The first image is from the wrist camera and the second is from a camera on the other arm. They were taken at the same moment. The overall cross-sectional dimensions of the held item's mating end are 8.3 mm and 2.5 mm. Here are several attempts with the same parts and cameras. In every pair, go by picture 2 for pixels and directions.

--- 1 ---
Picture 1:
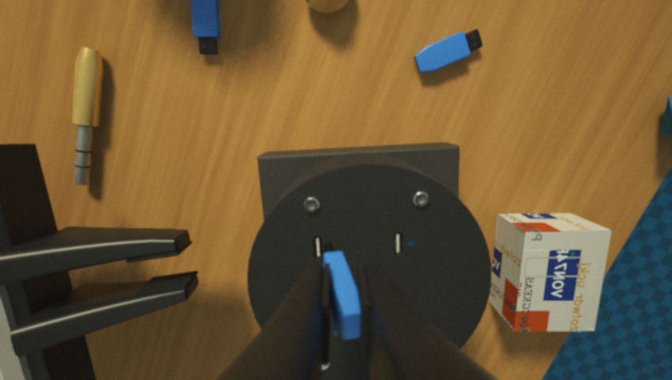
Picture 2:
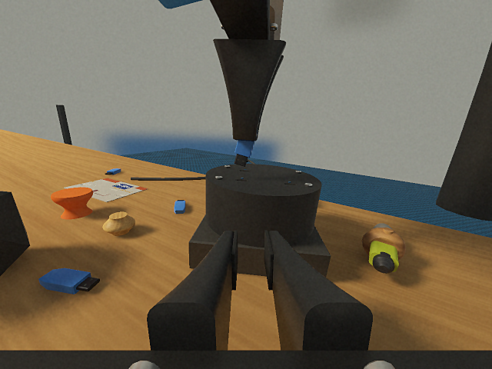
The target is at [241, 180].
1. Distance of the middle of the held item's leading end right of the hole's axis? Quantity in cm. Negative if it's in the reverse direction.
-0.21
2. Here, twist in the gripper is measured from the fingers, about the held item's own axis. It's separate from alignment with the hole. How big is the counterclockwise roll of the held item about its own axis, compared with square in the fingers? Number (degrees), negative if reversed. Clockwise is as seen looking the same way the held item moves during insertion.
-1
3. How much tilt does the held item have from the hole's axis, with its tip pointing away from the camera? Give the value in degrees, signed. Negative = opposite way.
-11
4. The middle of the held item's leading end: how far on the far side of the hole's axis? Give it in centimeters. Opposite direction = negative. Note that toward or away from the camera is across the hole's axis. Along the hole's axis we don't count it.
0.41
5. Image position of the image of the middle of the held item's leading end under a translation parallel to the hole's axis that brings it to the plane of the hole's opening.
[238, 178]
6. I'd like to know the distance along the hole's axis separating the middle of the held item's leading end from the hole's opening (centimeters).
0.97

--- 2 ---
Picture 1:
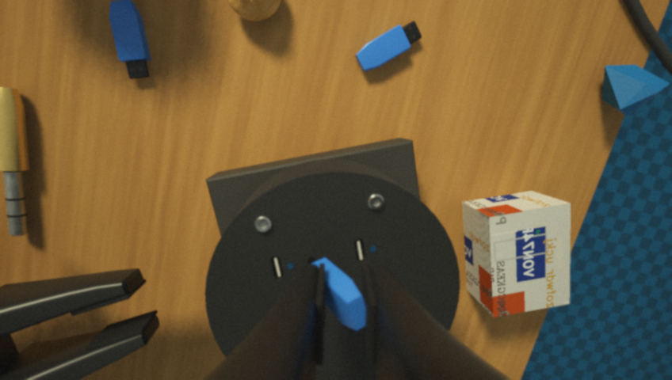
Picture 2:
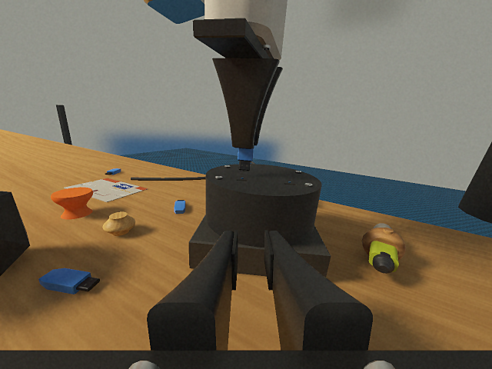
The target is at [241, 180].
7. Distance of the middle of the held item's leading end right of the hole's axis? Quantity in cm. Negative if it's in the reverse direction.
0.13
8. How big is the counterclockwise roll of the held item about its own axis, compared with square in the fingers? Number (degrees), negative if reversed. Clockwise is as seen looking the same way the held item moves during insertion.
16
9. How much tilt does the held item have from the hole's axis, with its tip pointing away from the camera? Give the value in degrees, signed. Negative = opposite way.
-20
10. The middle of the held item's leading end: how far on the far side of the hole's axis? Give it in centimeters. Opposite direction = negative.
1.18
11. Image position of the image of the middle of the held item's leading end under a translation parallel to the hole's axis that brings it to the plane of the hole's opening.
[243, 175]
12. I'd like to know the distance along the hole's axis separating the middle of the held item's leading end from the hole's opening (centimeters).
0.45

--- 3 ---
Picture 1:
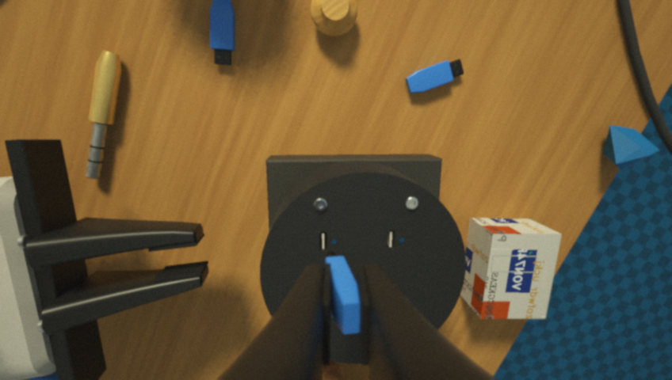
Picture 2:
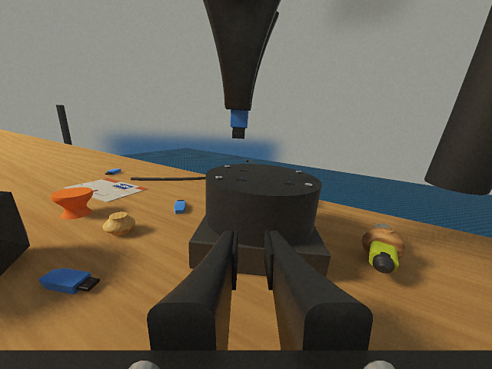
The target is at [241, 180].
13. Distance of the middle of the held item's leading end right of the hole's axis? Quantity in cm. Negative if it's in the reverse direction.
-0.39
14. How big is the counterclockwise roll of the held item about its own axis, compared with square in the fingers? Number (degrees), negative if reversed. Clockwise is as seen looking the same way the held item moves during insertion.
0
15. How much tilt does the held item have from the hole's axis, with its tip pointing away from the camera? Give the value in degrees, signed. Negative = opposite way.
-6
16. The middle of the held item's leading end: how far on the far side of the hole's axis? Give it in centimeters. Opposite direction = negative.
0.20
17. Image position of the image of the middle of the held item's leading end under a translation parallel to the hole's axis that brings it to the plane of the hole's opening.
[236, 179]
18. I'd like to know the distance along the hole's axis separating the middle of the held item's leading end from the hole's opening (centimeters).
2.79

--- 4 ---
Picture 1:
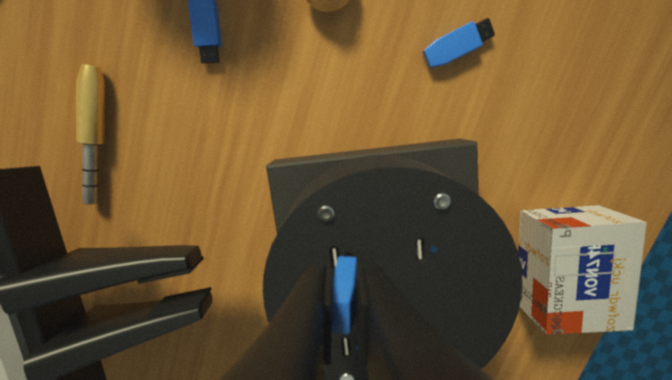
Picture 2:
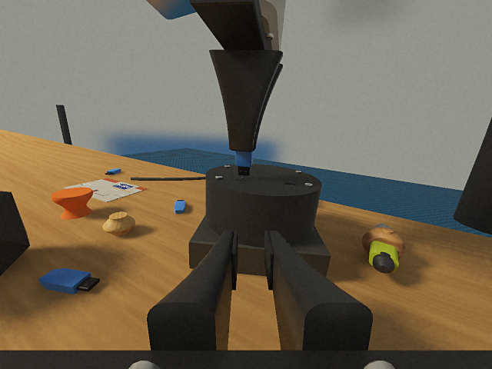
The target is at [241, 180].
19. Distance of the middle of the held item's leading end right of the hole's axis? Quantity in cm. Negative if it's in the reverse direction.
0.11
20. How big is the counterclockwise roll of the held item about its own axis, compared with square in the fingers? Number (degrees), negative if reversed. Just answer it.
0
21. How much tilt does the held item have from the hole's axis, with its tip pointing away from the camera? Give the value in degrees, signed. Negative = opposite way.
4
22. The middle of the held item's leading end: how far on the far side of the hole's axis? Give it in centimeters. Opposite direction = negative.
0.43
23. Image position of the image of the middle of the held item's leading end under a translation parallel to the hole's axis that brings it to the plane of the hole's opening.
[243, 178]
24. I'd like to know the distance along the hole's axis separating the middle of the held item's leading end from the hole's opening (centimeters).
0.27
